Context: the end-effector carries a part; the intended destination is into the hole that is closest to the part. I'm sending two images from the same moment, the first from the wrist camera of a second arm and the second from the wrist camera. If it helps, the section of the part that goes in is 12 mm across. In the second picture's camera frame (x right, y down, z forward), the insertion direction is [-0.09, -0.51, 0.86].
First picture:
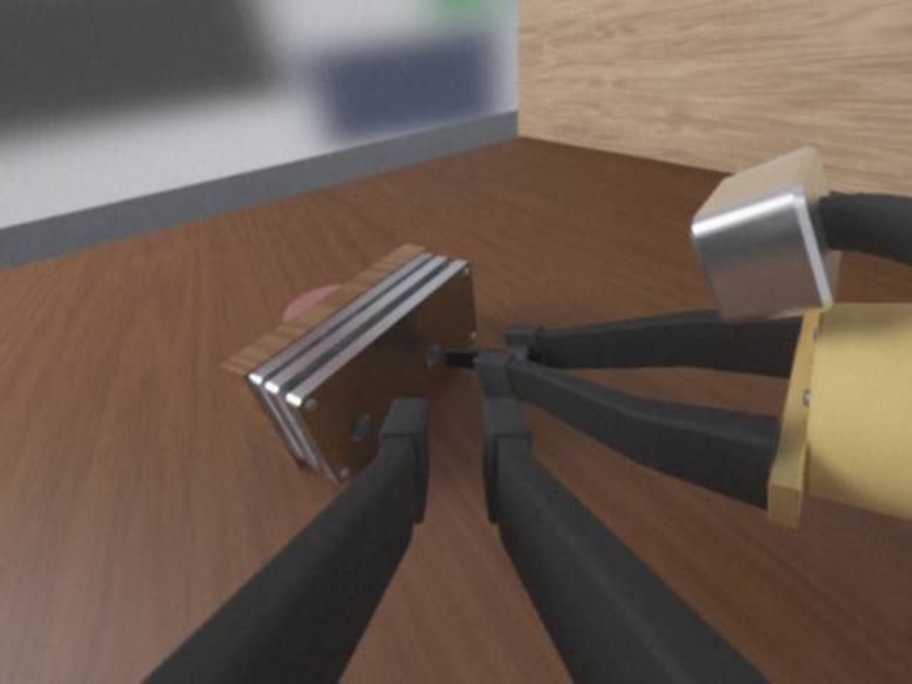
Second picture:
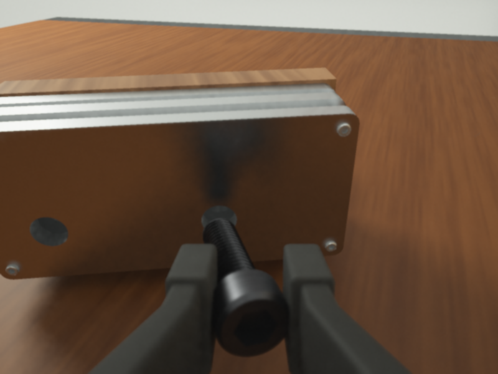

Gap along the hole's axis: 12.5 mm
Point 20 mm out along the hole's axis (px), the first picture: (460, 365)
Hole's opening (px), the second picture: (219, 220)

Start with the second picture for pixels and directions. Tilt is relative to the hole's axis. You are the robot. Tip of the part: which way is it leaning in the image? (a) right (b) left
b

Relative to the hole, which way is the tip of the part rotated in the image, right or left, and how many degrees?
Left, 9 degrees
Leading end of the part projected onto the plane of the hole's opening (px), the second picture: (218, 212)
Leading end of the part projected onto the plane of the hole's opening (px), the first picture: (431, 351)
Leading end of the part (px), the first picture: (449, 357)
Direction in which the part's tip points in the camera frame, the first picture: [-0.87, -0.04, 0.48]

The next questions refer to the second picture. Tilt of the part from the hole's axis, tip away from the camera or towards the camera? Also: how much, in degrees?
Away, 10 deg
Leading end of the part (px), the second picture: (218, 232)

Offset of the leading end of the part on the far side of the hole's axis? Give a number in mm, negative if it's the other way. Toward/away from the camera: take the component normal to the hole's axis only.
-3.6
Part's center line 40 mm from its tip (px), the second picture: (245, 302)
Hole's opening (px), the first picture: (433, 355)
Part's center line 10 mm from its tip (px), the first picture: (464, 358)
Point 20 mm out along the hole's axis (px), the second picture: (220, 255)
